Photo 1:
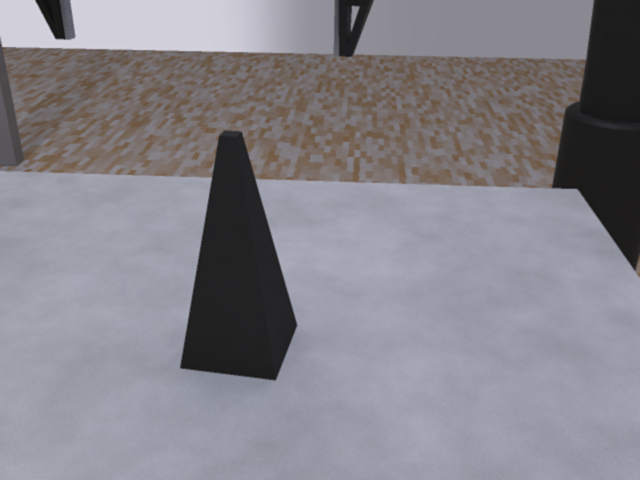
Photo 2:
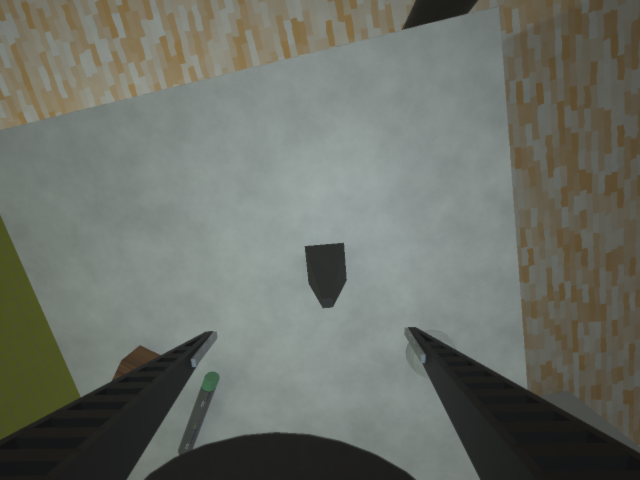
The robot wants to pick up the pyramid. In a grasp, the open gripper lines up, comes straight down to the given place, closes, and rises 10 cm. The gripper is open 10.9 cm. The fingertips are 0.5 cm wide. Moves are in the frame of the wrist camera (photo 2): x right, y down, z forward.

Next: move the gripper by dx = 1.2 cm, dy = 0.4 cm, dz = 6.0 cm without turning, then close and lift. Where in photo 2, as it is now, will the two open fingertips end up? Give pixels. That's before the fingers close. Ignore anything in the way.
(262, 311) and (393, 308)

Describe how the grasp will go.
The fingers miss it, and close on air.
